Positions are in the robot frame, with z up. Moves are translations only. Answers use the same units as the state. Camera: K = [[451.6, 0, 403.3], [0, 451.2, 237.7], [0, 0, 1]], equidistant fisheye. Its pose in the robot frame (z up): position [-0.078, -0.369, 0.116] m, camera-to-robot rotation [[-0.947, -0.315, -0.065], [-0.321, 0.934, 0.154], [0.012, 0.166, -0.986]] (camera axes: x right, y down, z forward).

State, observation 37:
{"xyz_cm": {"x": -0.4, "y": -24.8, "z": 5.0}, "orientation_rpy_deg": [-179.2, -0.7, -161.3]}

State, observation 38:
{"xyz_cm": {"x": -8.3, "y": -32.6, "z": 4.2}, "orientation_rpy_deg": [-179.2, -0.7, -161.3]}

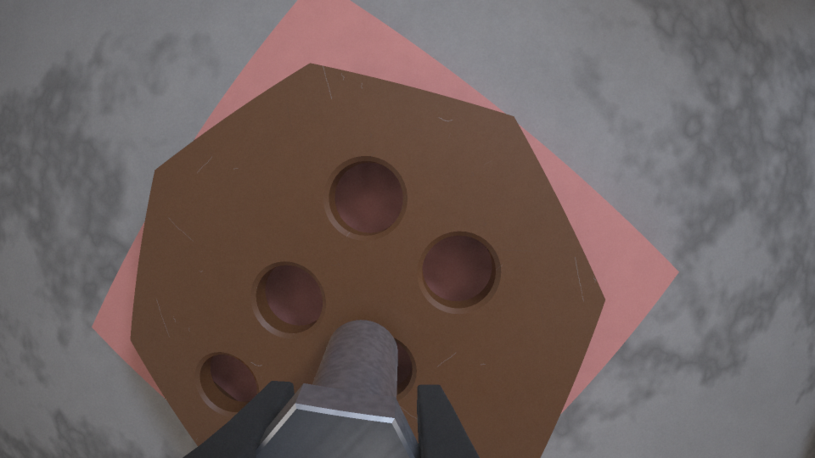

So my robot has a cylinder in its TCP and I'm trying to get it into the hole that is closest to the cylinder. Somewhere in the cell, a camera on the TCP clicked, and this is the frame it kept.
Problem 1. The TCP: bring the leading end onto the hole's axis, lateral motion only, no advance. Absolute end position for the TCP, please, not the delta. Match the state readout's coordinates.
{"x": -8.8, "y": -32.2, "z": 4.3}
